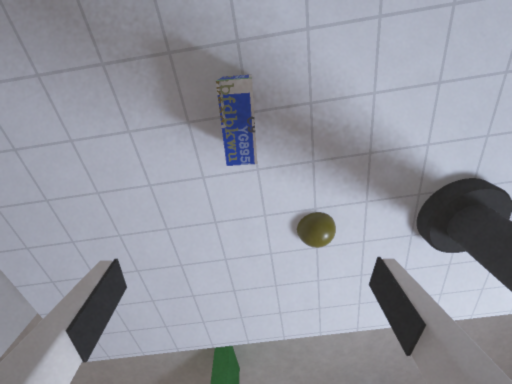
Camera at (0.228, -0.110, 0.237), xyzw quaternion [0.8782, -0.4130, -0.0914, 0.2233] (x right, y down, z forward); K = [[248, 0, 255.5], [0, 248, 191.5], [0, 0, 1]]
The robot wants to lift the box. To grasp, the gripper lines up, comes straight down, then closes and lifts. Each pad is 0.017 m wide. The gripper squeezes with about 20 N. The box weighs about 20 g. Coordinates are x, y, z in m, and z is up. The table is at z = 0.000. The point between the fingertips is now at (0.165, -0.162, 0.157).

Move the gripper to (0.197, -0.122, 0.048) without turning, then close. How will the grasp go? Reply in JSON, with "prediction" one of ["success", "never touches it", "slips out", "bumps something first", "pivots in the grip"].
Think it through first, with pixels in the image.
Open fingertips: (159, 108) and (308, 109)
Their height above the table: 0.048 m
Way in: clear.
The fingers overlap it by 0.007 m from their tips.
Width at the pads: 0.025 m
Once gripped, the pads press on it head-on.
Weight: about 20 g
Center of mass: (239, 118), 0.011 m horizontally from the middle of where it's gripped
The pads can hold that.
Answer: {"prediction": "success"}

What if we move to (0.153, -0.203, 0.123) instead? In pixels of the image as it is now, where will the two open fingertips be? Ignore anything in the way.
(200, 272) and (373, 270)

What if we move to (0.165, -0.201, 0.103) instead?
(213, 238) and (373, 237)

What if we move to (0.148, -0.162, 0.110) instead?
(144, 231) and (319, 230)

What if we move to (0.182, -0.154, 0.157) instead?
(124, 238) and (394, 237)
